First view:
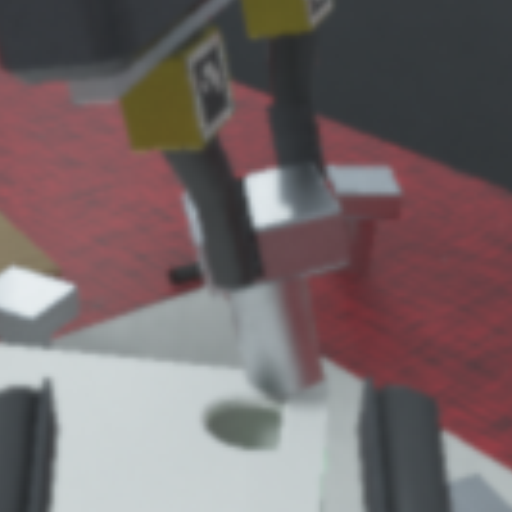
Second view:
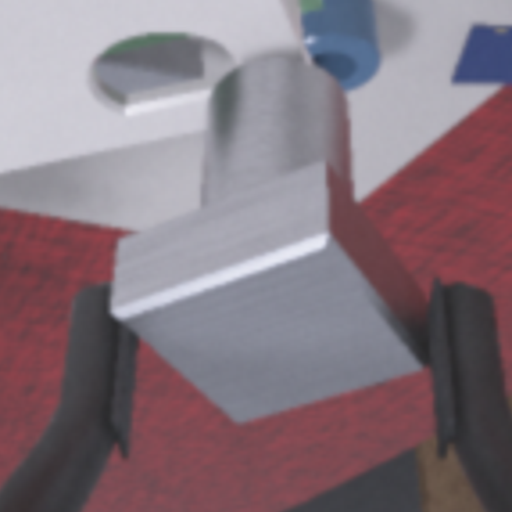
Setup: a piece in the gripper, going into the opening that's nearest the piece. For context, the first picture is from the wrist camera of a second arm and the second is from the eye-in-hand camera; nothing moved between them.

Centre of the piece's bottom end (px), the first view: (291, 368)
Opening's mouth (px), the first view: (254, 420)
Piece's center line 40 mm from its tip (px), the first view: (259, 209)
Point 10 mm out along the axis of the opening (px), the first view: (257, 382)
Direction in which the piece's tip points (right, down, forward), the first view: [0.20, 0.84, 0.51]
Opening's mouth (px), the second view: (165, 79)
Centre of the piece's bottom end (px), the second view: (277, 112)
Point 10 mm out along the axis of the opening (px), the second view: (166, 135)
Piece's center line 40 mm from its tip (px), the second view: (276, 329)
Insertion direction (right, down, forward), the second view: [-0.06, -0.92, 0.38]
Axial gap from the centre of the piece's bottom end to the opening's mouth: 5 mm
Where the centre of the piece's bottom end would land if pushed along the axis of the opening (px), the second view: (275, 83)
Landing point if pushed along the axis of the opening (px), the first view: (289, 387)
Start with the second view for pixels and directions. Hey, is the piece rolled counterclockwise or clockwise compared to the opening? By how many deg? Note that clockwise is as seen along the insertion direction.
Counterclockwise, 14°
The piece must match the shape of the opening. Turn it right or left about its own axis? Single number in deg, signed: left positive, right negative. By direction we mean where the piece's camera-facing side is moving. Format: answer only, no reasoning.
-14
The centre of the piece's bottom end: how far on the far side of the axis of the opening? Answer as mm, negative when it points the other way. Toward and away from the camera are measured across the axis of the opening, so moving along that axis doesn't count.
3
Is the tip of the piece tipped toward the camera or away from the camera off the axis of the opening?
Away
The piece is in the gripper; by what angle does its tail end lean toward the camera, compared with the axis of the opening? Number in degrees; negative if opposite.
14
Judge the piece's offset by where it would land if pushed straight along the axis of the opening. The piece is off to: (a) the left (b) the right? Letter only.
b
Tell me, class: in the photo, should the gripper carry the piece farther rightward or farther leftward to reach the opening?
It should carry it farther leftward.
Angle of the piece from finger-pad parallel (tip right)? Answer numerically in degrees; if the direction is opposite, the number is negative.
0
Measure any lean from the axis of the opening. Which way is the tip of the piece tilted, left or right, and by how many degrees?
Right, 4 degrees
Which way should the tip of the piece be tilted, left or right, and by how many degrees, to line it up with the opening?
Left, 4 degrees
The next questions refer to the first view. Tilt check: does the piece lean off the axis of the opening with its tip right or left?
Right
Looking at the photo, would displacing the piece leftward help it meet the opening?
Yes
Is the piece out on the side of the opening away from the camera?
Yes
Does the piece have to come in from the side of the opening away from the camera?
Yes
